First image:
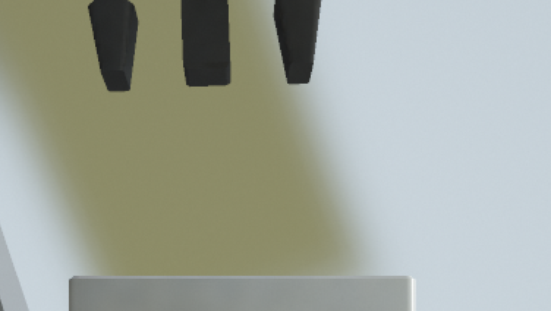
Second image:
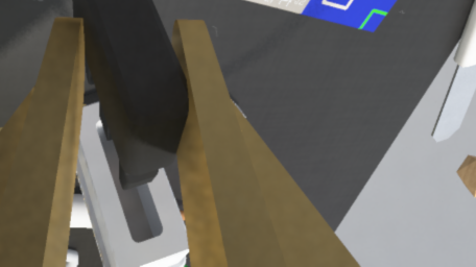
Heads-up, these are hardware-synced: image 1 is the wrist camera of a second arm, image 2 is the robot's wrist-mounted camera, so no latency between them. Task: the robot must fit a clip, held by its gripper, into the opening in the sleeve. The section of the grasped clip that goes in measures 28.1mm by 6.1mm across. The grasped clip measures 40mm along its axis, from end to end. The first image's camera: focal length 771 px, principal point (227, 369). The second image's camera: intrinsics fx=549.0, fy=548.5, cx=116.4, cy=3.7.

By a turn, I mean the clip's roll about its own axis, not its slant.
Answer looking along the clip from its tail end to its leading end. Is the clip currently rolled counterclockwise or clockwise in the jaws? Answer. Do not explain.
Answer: counterclockwise

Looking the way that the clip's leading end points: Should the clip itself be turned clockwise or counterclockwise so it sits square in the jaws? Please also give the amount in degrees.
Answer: 19 degrees clockwise

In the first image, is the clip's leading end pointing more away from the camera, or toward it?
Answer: toward

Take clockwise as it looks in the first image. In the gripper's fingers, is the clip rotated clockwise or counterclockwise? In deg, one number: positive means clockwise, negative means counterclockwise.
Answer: 19
